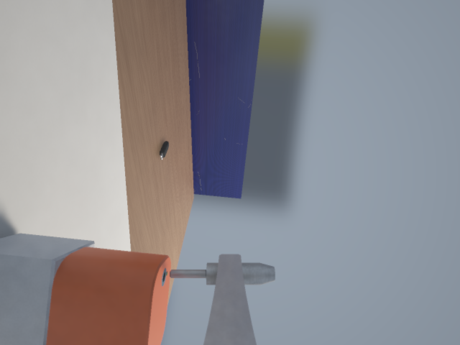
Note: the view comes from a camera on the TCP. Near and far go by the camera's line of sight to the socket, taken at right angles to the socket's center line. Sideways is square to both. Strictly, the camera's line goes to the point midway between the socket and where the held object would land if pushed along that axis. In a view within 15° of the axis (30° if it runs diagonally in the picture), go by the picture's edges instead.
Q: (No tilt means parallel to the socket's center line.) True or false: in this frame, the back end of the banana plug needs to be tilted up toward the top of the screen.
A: False
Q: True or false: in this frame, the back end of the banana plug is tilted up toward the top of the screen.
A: True
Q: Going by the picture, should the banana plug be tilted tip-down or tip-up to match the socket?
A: tip-up
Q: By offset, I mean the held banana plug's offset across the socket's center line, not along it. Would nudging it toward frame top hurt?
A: Yes
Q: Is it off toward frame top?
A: Yes
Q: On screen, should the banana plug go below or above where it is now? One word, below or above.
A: below
